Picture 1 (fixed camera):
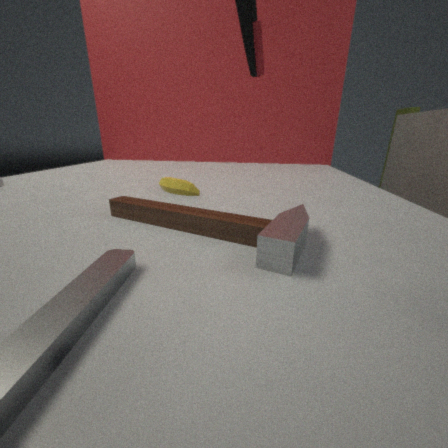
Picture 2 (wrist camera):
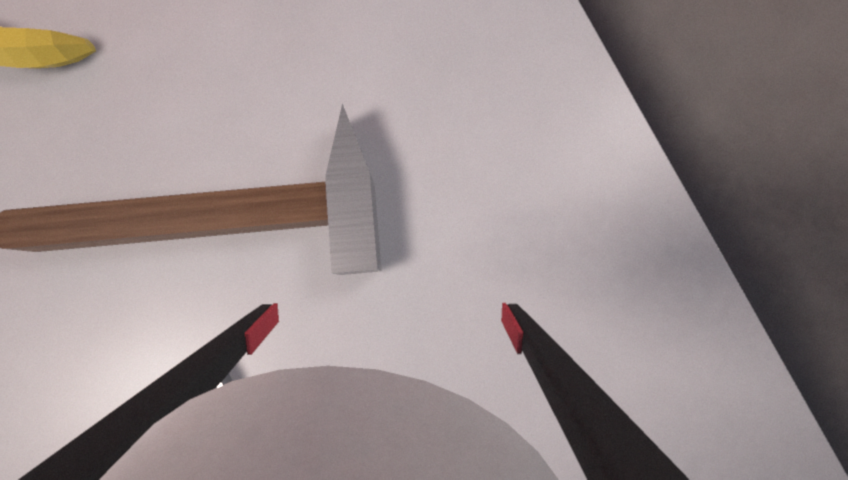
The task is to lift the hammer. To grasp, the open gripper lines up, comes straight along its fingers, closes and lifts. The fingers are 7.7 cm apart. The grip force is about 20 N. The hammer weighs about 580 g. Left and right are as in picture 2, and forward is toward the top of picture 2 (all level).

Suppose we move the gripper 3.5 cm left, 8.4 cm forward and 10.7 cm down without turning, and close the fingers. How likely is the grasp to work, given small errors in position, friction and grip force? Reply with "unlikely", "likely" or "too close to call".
too close to call
